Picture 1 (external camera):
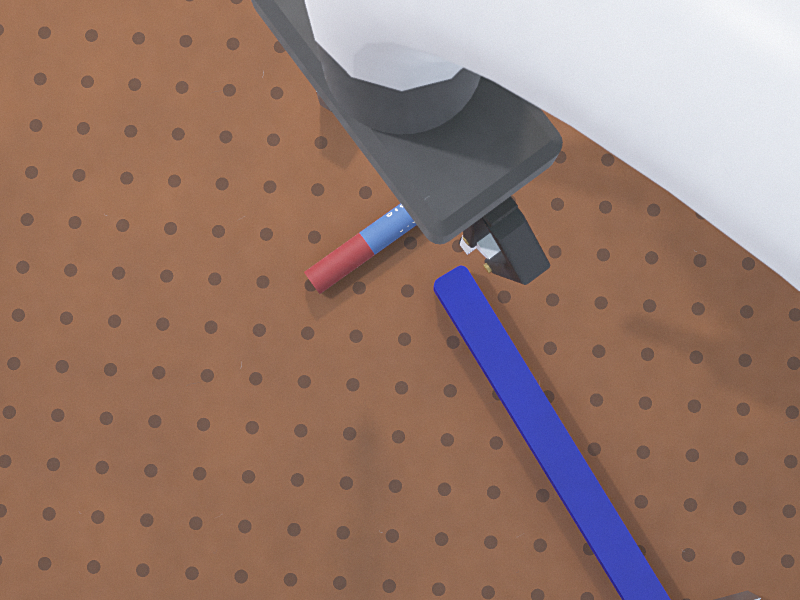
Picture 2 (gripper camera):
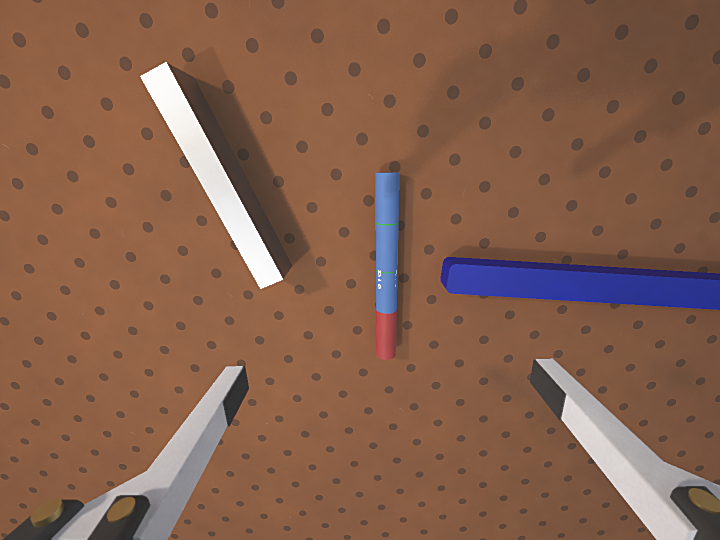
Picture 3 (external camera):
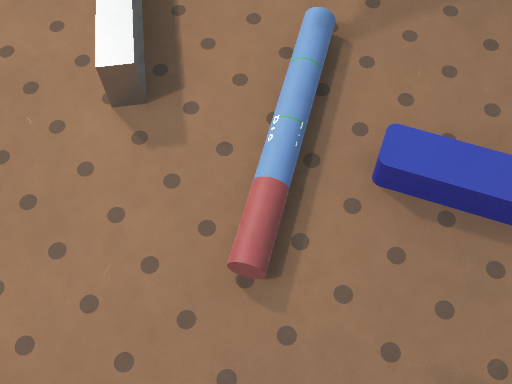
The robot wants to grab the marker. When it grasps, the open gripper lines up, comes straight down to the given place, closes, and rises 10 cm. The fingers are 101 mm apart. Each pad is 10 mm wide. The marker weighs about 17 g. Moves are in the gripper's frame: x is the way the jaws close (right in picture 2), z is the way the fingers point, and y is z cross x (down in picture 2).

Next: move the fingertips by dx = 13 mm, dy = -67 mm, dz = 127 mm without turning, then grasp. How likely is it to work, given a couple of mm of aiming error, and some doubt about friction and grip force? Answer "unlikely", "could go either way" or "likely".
likely

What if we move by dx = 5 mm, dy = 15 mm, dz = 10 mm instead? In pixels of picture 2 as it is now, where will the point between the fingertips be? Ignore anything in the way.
(398, 389)

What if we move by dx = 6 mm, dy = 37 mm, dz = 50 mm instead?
(392, 372)
